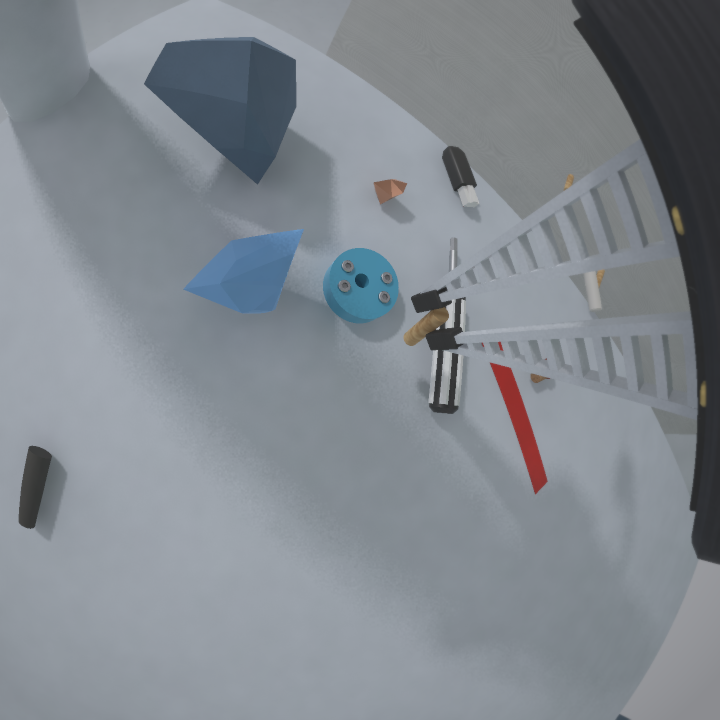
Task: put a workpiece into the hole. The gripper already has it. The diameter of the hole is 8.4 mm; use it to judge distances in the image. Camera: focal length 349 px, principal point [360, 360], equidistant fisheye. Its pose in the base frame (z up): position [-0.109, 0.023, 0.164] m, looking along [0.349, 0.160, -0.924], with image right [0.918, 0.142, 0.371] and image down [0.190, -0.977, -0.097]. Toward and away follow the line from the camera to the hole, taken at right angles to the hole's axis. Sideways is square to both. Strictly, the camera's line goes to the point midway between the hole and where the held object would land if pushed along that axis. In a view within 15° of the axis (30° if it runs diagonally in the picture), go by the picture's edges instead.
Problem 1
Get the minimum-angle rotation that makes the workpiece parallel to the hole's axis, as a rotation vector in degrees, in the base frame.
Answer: [9, 7, 0]
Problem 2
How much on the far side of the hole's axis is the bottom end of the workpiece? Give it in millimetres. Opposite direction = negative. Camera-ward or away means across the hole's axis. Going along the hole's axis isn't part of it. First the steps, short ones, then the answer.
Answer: Tip at [410, 338], hole at [362, 280]
Gap along the axis ≈ 15.6 mm
Pushed straight in, it lands at [396, 342]
Its miss has a component of 1.3 px away from the camera
Scale that way ≈ 1.6 px/mm
Offset = 1.3 / 1.6 = 0.8 mm
Answer: 0.8
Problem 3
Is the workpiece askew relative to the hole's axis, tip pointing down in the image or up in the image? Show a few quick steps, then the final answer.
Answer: Tip at [410, 338]
30 mm back along its center line: [437, 316]
If it were straight, that would be at [444, 328]
The difference has a component of 13.5 px up in the image
At about 2.25 px/mm, that's 13.5 / 2.25 = 6.0 mm
Its tail end leans asin(6.0 / 30) = 12° that way, so its tip points down in the image
Answer: down
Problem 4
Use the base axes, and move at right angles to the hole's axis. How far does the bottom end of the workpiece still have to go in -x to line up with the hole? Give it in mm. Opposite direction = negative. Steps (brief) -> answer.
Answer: Move down in the image ≈ -39.4 mm, along [0.63, -0.78, 0.00]
Move away from the camera ≈ -0.8 mm, along [0.78, 0.63, 0.00]
x: -39.4 × 0.63 + -0.8 × 0.78 = -25.4 mm
Answer: 25.4
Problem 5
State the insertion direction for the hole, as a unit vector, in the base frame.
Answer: [0.00, 0.00, -1.00]
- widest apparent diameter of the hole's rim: 15 px
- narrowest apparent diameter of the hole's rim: 13 px
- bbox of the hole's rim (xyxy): [354, 273, 369, 287]
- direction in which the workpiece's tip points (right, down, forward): [-0.28, 0.28, 0.92]
